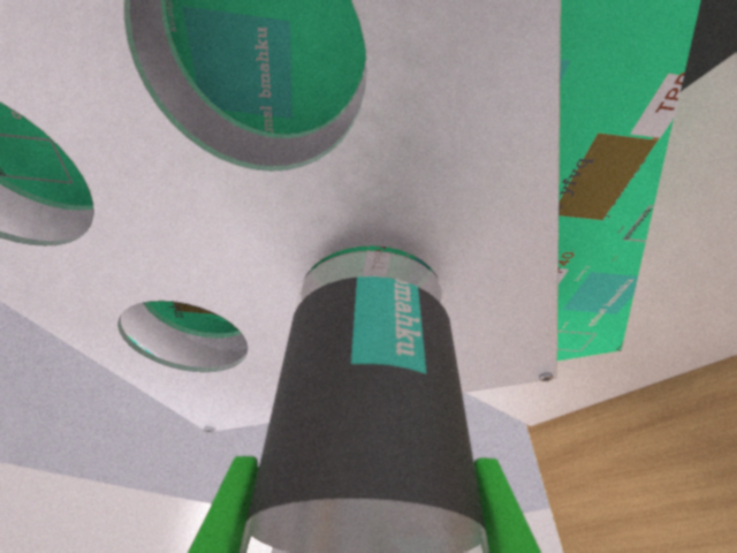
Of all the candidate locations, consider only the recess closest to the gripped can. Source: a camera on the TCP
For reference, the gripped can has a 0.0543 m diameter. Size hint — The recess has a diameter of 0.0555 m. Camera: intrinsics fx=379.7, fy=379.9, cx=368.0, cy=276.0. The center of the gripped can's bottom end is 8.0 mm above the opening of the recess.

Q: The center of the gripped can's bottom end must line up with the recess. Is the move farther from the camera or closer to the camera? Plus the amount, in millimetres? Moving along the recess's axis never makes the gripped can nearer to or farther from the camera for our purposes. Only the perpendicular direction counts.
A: 5.9 mm farther

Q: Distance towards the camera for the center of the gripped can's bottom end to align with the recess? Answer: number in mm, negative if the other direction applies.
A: -5.9

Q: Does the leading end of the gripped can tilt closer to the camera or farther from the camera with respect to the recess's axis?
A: farther

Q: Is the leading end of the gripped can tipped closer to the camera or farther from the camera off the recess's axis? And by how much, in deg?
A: 2 deg farther

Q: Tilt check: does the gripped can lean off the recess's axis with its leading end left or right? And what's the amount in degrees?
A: 1 deg right
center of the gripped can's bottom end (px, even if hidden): [371, 304]
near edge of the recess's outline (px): [371, 245]
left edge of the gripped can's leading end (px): [304, 303]
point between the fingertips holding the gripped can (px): [365, 480]
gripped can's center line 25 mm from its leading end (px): [370, 362]
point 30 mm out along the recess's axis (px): [371, 365]
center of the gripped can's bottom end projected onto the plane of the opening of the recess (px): [371, 288]
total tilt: 3 deg
